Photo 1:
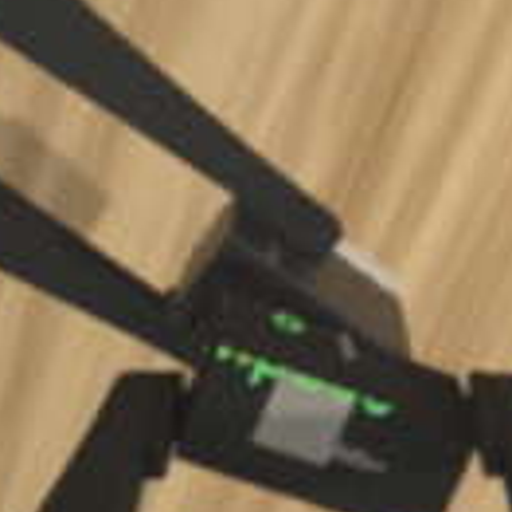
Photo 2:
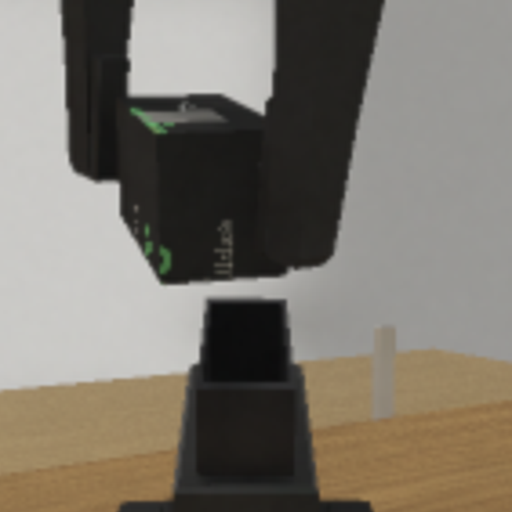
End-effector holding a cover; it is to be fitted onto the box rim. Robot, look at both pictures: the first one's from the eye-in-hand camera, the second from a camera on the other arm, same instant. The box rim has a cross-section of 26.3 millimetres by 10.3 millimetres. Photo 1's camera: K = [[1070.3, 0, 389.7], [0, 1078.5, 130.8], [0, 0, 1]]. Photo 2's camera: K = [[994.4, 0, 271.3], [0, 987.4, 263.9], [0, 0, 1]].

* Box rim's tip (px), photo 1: (288, 374)
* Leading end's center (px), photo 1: (323, 383)
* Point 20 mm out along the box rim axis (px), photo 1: (282, 451)
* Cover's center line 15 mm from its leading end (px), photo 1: (329, 448)
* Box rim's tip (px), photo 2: (246, 338)
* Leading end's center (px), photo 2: (195, 244)
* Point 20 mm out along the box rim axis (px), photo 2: (246, 170)
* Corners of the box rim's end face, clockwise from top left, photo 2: (205, 298), (286, 298), (295, 389), (195, 389)
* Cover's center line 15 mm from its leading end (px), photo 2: (193, 111)
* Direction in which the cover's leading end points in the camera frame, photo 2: [-0.01, 0.96, 0.29]
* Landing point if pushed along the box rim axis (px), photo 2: (197, 334)
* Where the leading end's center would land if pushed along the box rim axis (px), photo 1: (323, 346)

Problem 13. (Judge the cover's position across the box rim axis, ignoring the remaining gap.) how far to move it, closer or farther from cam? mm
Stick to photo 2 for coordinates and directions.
closer, 1.5 mm

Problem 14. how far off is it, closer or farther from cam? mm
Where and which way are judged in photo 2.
farther, 1.5 mm

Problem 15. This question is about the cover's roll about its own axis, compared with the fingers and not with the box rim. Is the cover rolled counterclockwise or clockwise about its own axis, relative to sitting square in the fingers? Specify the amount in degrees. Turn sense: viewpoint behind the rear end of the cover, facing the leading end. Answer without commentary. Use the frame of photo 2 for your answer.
Clockwise, 22°

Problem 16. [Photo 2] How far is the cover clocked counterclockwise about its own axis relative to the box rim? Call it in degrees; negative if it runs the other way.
+15

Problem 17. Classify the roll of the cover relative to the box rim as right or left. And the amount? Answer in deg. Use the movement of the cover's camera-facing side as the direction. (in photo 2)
Right, 15°

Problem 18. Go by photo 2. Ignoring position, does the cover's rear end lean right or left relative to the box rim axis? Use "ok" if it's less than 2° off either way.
ok

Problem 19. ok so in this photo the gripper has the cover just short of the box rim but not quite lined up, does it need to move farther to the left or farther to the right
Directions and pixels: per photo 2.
farther to the right

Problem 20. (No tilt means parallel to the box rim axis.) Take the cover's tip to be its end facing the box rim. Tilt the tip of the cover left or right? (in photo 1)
Right

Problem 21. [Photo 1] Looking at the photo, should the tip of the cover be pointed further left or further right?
It should be pointed further right.
